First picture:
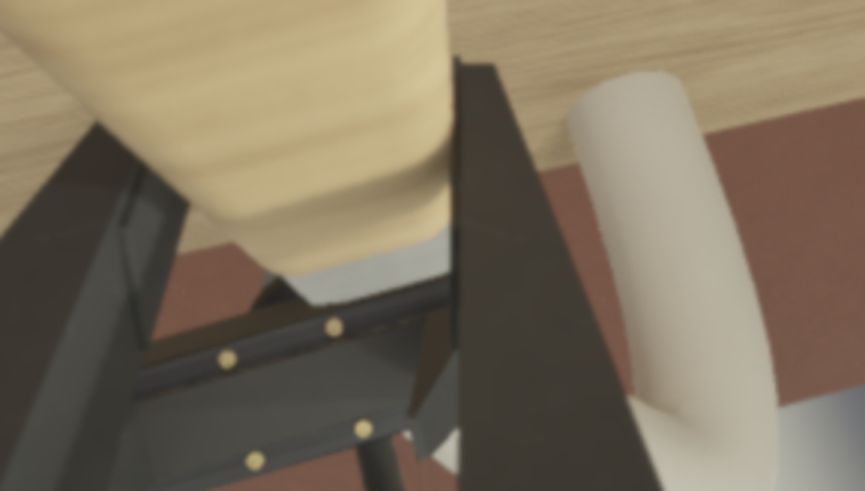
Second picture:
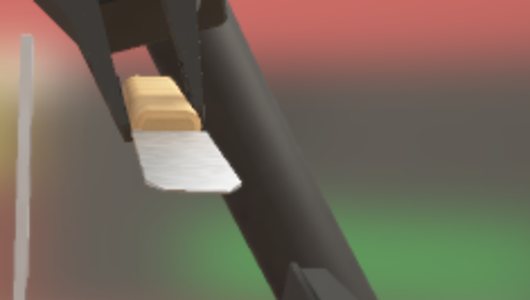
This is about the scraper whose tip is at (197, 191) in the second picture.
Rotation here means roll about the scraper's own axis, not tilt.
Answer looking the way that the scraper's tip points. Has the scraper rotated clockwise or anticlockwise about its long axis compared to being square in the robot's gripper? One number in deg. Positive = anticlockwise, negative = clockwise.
15.4
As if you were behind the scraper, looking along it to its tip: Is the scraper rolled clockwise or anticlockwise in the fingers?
Anticlockwise
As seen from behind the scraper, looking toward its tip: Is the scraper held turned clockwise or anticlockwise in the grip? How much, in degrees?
Anticlockwise, 15.4 degrees
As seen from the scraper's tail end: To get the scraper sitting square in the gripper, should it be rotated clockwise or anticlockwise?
Clockwise
